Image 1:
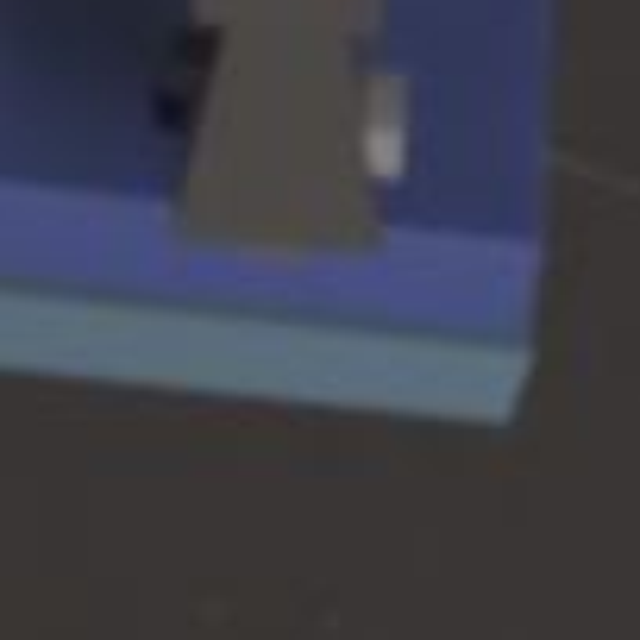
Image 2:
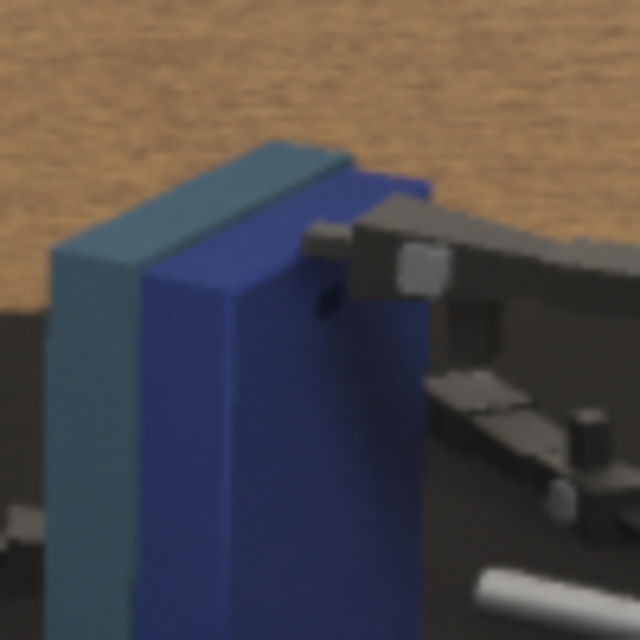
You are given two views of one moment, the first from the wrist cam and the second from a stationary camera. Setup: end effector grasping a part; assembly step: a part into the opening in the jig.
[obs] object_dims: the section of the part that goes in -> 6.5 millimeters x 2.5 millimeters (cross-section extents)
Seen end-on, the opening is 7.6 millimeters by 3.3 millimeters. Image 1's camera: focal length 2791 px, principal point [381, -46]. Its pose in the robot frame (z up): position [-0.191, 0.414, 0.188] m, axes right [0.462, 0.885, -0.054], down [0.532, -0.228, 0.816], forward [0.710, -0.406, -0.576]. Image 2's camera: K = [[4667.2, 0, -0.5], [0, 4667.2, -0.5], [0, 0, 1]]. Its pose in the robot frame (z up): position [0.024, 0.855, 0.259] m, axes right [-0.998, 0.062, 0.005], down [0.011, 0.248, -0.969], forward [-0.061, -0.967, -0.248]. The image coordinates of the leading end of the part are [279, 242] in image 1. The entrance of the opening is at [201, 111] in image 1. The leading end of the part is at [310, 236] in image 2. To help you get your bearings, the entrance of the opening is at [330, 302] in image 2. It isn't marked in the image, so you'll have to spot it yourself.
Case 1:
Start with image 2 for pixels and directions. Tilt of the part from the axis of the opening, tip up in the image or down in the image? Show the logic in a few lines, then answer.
Tip at [310, 236]
30 mm back along its center line: [547, 269]
If it were straight, that would be at [538, 278]
The difference has a component of 10.2 px up in the image
At about 8.59 px/mm, that's 10.2 / 8.59 = 1.2 mm
Its back end leans asin(1.2 / 30) = 2° that way, so its tip points down in the image
=> down

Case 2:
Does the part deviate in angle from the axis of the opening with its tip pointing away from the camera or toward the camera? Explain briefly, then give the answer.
Tip at [310, 236]
30 mm back along its center line: [547, 269]
If it were straight, that would be at [538, 278]
The difference has a component of 8.1 px away from the camera
At about 3.47 px/mm, that's 8.1 / 3.47 = 2.3 mm
Its back end leans asin(2.3 / 30) = 4° that way, so its tip points toward the camera
=> toward

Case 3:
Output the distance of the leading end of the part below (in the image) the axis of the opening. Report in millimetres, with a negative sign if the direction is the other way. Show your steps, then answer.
Tip at [310, 236], opening at [330, 302]
Gap along the axis ≈ 0.4 mm
Pushed straight in, it lands at [307, 236]
Its miss has a component of 61.1 px up in the image
Scale that way ≈ 8.31 px/mm
Offset = 61.1 / 8.31 = 7.4 mm
=> -7.4

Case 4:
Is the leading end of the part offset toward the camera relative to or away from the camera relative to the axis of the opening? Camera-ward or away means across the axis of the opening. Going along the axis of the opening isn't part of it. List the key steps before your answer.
Image 2: tip at [310, 236], opening at [330, 302]
Image 1: tip at [279, 242], opening at [201, 111]
Let g be the gap along the axis, d the offset away from image 2's camera, and s the offset downward in image 2
s ≈ -7.4 mm
In image 2 it looks -3.8 mm out along the axis: 0.9 g + 0.44 d = -3.8
In image 1 it looks 6.8 mm across the axis (right is positive): -0.96 d + 0.29 s = 6.8
Solving: g = 0.3 mm, d = -9.3 mm
=> toward
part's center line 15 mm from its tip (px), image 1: [284, 132]
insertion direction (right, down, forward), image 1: [-0.14, 0.57, 0.81]
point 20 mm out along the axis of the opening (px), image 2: [479, 330]
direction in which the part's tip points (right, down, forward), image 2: [-0.89, -0.11, 0.44]
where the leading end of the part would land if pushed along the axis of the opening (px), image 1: [278, 245]

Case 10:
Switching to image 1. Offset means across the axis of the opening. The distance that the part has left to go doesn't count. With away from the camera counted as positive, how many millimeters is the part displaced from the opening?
-9.6 mm
